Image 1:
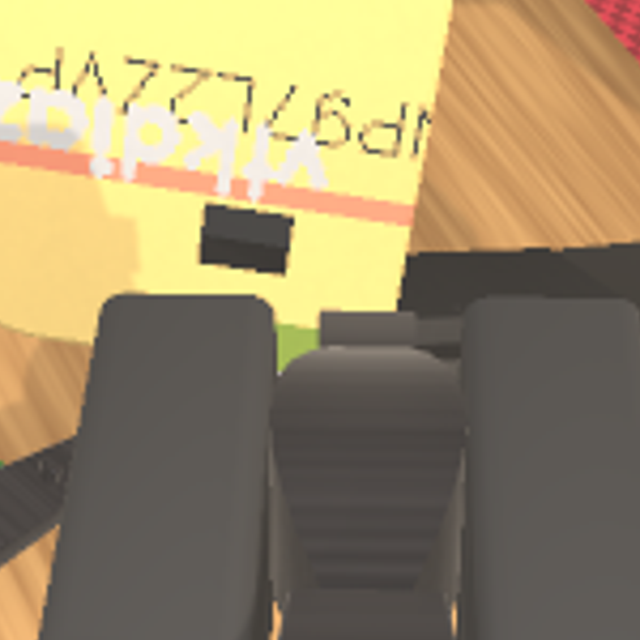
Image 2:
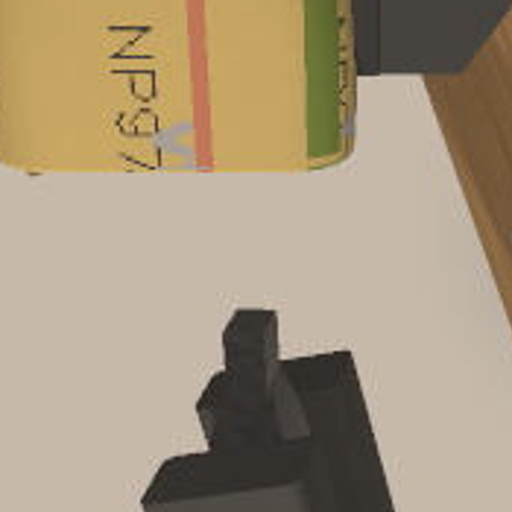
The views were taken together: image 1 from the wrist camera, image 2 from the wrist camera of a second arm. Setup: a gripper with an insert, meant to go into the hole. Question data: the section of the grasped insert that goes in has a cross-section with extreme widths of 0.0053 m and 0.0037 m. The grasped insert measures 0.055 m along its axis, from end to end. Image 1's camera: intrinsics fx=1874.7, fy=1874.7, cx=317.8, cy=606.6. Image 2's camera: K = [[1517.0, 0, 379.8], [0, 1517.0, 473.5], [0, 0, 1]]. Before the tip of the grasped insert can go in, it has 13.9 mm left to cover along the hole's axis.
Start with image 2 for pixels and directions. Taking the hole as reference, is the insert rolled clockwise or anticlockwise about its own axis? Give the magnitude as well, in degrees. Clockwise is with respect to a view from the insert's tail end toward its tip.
9 deg anticlockwise

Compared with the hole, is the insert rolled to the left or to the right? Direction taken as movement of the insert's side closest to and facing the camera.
left

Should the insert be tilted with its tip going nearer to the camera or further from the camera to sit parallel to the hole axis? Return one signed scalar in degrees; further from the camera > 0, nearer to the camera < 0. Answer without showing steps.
-1

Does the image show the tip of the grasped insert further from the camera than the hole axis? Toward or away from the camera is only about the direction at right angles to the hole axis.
no

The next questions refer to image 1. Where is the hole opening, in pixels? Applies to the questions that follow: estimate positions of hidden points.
(245, 239)

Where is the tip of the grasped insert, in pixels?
(366, 339)

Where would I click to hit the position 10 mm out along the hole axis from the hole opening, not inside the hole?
(235, 298)

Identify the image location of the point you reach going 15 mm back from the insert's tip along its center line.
(366, 462)

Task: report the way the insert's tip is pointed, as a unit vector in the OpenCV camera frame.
[0.02, -0.53, 0.85]

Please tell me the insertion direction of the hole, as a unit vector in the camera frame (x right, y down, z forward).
[0.03, -0.51, 0.86]

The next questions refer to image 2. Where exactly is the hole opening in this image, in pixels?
(253, 137)

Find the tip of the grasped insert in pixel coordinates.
(249, 320)

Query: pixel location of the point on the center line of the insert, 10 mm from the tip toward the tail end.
(256, 422)

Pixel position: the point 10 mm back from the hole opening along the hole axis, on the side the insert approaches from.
(257, 246)

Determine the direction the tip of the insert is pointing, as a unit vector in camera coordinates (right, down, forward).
[-0.02, -0.88, -0.48]

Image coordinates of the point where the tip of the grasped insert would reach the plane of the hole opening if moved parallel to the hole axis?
(242, 165)

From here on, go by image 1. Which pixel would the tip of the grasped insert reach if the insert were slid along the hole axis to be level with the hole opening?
(367, 253)

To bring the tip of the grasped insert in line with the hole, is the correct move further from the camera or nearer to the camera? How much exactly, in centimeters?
0.02 cm nearer
